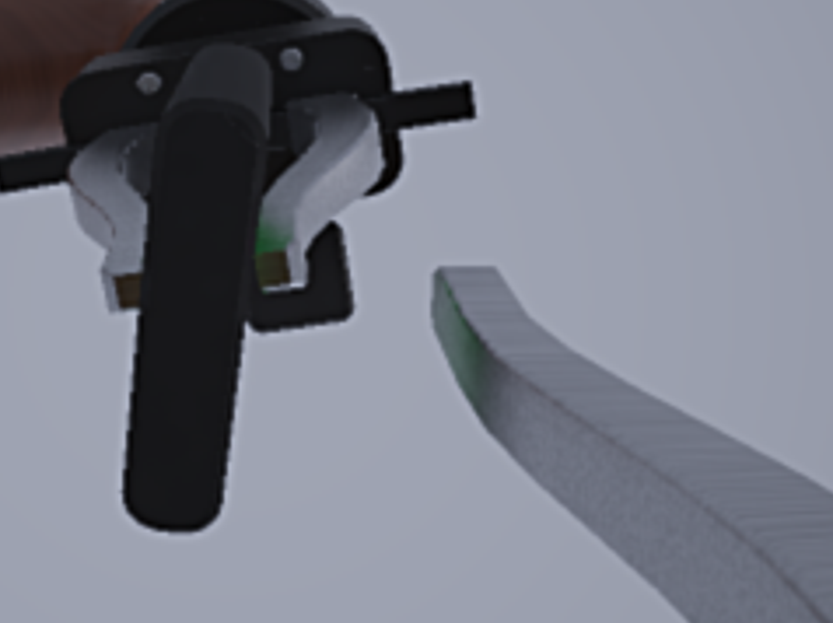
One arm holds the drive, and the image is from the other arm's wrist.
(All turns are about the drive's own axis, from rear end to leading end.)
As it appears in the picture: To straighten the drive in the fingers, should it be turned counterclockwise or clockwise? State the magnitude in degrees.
16° counterclockwise
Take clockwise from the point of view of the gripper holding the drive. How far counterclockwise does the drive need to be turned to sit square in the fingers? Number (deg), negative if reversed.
-16
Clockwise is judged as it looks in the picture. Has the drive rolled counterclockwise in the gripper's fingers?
No
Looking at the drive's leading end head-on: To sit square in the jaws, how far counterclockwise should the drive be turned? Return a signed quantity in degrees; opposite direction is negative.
16
